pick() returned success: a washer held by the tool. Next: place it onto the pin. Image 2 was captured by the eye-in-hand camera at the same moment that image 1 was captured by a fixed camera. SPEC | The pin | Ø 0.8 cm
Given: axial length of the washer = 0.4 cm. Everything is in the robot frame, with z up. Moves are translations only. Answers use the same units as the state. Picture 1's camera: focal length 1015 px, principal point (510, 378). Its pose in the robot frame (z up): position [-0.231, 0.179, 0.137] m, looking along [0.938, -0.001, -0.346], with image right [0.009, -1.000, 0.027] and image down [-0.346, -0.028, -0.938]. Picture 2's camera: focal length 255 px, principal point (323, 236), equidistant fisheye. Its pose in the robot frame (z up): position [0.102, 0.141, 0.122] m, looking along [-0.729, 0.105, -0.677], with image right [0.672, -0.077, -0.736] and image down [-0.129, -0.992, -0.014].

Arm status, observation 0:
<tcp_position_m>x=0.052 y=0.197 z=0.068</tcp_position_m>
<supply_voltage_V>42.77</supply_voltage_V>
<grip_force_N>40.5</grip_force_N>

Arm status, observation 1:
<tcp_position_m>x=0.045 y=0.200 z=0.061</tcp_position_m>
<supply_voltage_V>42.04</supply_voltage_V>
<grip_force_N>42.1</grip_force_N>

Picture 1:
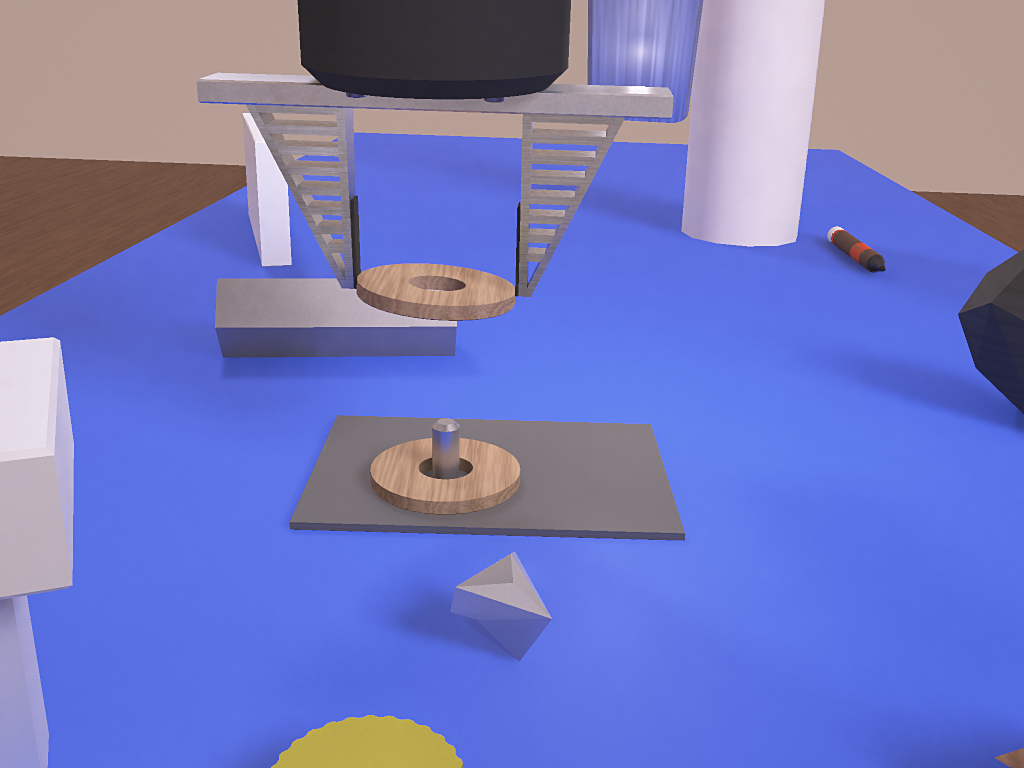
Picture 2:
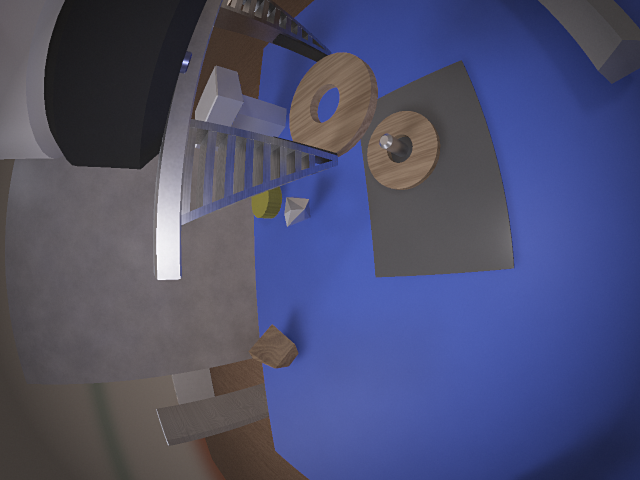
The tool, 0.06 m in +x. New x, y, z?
x=0.105 y=0.200 z=0.061

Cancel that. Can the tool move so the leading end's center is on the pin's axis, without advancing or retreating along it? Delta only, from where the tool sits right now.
x=-0.002 y=-0.003 z=0.000

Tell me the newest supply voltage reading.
42.04 V
